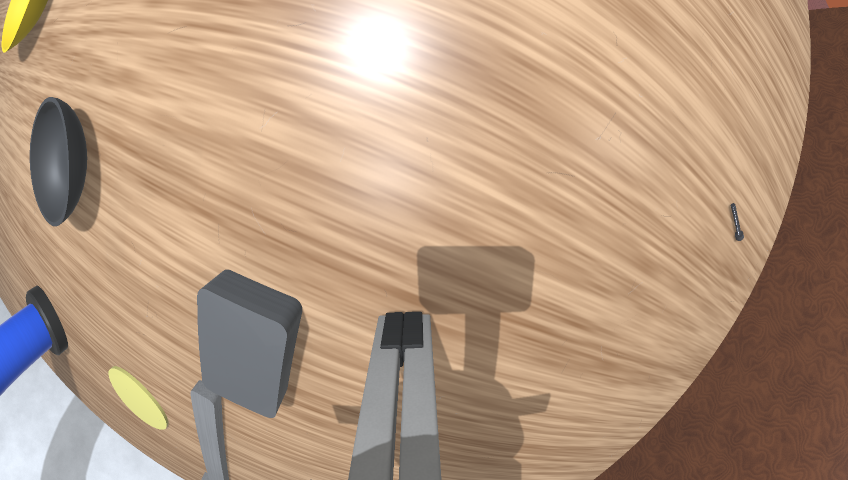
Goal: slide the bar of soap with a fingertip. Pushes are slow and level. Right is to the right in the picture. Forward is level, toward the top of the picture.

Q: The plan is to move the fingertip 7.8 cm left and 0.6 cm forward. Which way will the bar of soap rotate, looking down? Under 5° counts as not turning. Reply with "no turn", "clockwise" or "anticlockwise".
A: anticlockwise

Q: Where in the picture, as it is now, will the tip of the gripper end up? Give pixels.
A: (258, 306)

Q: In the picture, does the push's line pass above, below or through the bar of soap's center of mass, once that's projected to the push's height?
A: Above it
